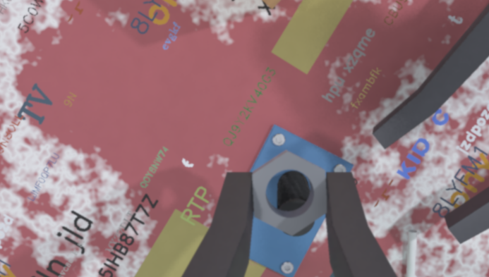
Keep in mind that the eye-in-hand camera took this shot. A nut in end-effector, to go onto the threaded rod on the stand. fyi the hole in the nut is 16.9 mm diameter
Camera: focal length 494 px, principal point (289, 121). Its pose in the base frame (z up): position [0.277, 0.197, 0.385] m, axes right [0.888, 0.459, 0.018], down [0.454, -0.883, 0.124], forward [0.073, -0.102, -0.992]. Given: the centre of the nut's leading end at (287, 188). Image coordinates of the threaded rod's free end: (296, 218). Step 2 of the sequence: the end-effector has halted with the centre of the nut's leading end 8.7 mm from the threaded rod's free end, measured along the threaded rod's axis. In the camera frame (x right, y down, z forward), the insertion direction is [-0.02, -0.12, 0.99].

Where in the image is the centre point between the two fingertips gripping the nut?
(289, 190)
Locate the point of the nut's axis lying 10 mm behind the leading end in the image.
(289, 192)
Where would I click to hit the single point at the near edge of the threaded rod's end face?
(294, 200)
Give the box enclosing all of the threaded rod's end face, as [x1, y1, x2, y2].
[278, 200, 314, 235]
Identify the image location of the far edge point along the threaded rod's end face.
(297, 235)
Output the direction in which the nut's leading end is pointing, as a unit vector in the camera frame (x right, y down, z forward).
[-0.05, 0.01, 1.00]
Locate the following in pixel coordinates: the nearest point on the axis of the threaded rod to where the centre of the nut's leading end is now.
(296, 225)
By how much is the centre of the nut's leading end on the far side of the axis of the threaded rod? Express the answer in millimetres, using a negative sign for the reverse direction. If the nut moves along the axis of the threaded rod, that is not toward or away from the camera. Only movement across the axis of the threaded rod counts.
-14.6
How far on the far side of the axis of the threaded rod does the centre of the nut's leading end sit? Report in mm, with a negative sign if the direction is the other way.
-14.6
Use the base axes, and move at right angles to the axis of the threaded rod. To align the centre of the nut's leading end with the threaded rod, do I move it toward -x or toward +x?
+x
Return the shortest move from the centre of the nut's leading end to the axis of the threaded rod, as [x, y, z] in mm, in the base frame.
[9.6, -11.2, 0.0]
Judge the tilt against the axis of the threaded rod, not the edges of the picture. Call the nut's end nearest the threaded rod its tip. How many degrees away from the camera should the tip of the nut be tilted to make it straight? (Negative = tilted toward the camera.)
-8°
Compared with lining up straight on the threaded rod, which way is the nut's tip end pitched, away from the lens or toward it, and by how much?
Away from the lens, 8°
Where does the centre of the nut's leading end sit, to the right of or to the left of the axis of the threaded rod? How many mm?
Left, 2.3 mm
